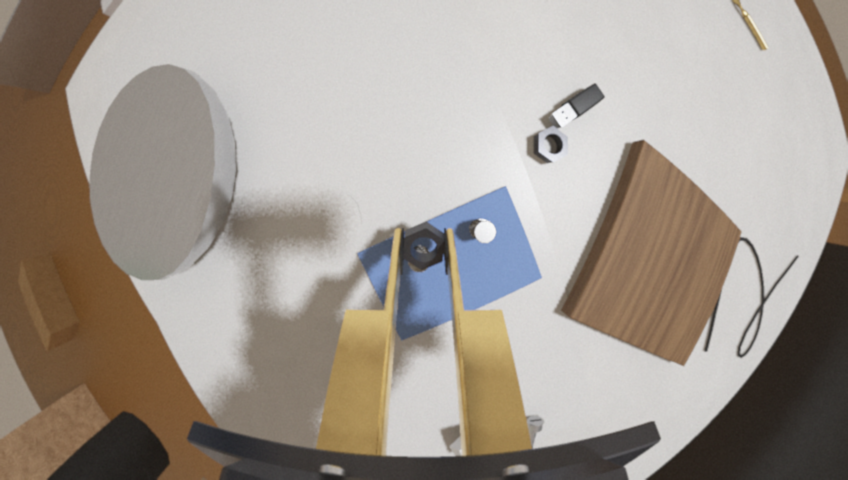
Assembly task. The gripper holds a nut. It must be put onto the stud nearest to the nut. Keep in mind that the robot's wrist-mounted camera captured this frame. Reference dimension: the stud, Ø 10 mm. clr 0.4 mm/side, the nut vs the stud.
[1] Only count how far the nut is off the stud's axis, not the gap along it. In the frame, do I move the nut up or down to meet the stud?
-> down

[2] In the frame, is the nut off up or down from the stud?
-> up

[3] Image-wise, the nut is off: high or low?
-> High

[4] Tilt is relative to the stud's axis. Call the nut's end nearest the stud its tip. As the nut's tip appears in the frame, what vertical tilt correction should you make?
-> Tip tilted down

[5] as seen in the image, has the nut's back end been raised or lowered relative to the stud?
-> it's been lowered.

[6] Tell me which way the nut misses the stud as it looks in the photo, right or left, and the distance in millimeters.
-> Right, 2.0 millimeters
